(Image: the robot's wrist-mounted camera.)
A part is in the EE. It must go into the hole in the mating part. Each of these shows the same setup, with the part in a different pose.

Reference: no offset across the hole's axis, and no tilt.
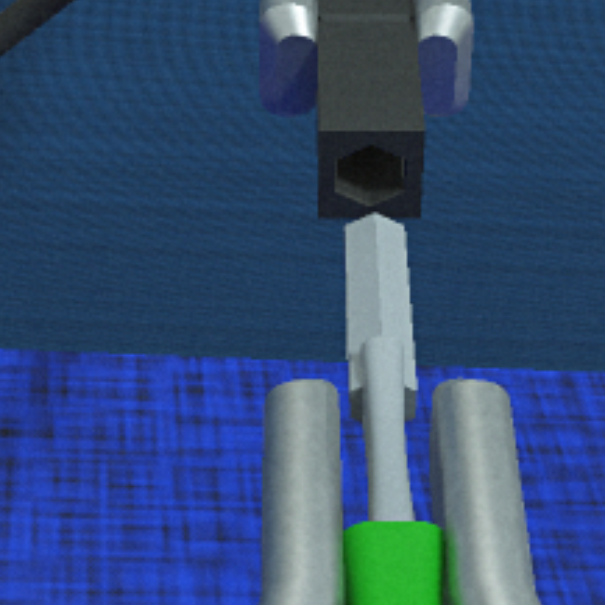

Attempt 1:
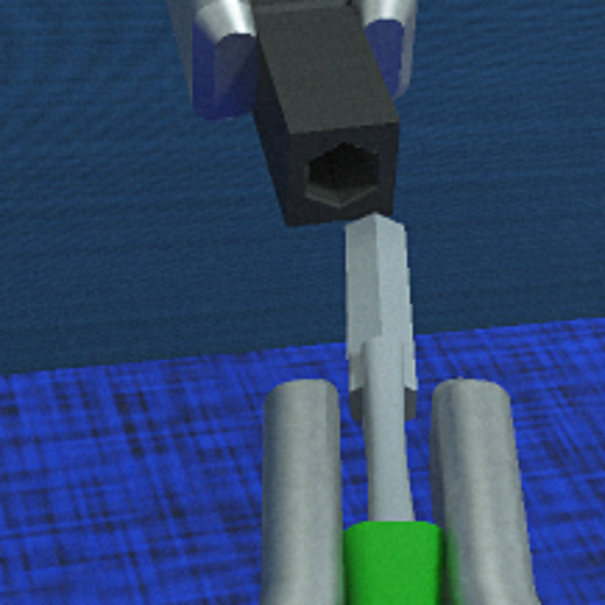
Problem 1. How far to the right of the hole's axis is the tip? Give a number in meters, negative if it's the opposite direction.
0.0007

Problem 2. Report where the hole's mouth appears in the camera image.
(342, 175)

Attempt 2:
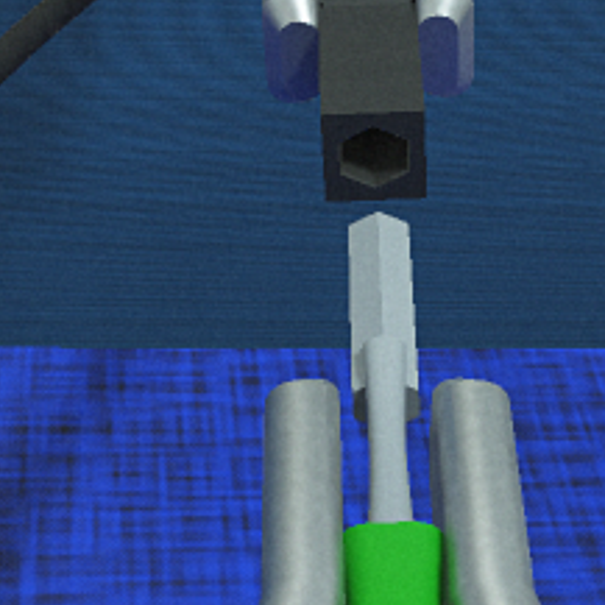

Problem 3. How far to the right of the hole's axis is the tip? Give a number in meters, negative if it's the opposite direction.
0.0001

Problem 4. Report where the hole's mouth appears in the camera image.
(374, 157)
